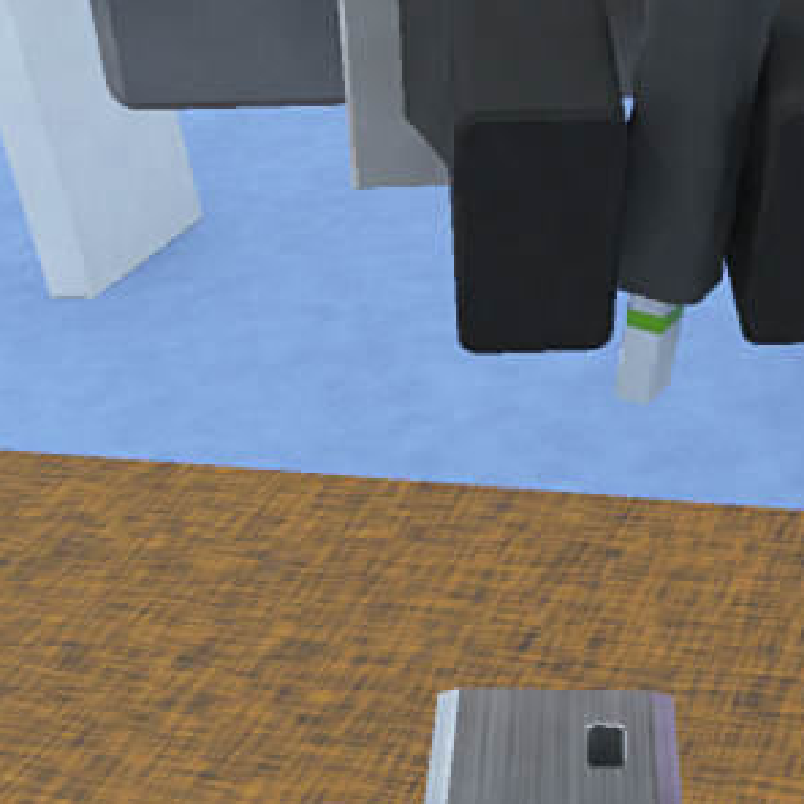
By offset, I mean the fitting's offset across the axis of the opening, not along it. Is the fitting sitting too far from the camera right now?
Yes

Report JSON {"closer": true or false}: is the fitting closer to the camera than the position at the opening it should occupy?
{"closer": false}

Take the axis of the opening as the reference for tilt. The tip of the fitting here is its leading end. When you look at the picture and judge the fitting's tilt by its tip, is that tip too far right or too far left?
The tip is too far left.

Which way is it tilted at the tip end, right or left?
left

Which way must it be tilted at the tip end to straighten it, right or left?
right

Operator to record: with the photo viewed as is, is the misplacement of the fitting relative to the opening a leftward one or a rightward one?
Rightward

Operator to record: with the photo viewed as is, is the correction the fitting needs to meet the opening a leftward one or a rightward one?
Leftward

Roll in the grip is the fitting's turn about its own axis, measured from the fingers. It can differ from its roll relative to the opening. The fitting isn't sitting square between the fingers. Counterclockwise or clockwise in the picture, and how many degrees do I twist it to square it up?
Counterclockwise, 27°

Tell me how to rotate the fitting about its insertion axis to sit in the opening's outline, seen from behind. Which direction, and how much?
Counterclockwise, 22 degrees
